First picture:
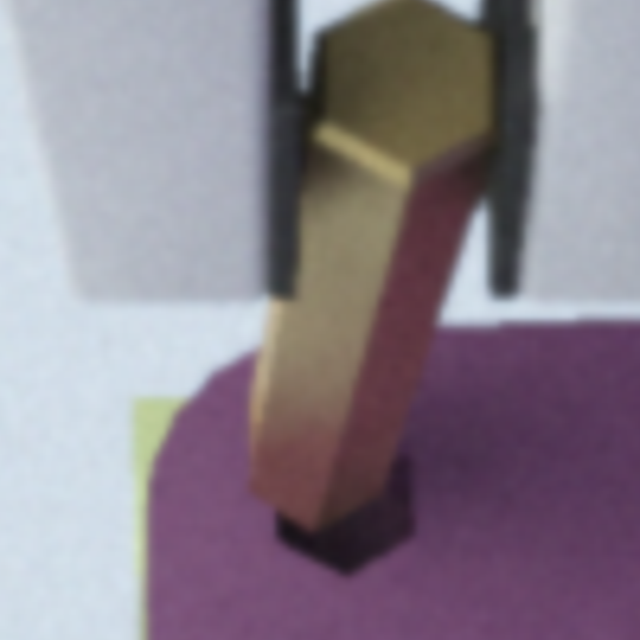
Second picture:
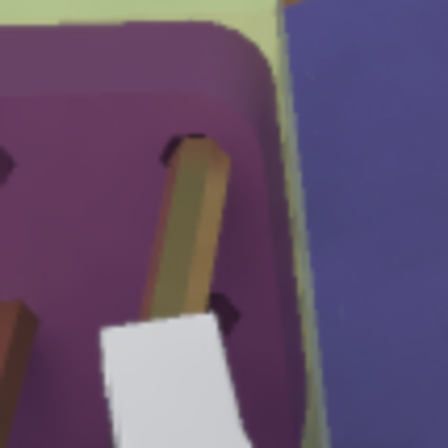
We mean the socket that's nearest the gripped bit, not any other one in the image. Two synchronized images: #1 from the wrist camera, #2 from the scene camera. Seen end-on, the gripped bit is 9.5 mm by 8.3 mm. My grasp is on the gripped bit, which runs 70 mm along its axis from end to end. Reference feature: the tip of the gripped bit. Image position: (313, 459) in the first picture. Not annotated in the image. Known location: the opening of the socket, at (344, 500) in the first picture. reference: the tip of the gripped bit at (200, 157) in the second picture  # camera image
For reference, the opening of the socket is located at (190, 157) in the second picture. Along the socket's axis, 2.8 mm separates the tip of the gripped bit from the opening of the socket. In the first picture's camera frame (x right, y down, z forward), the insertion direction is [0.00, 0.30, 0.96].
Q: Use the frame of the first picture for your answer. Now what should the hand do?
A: Swing the gripped bit's tail end 3 deg left, pivoting on its leading end. Roll it 2 deg counterclockwise, as seen from its tail end. Shift the gripped bit 2.0 mm right and 2.0 mm down in the image. Then guide it straight in.

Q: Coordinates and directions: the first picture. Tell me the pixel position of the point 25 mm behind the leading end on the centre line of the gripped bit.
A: (339, 354)

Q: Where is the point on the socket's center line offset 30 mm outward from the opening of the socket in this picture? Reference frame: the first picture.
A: (355, 381)

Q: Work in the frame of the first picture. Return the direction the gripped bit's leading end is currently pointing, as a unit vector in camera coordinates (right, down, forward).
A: [-0.05, 0.30, 0.95]

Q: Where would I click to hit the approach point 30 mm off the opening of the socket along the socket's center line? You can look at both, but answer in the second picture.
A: (166, 273)

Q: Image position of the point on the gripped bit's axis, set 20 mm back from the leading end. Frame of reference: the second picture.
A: (186, 238)

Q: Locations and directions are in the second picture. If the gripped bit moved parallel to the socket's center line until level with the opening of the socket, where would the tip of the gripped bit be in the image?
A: (202, 147)

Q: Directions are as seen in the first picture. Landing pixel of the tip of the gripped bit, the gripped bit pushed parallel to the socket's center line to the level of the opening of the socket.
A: (312, 469)

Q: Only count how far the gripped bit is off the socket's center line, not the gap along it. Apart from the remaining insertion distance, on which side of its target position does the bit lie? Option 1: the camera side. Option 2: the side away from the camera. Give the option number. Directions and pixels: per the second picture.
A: 1

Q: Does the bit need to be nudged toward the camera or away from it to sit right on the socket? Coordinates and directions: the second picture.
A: Away from it
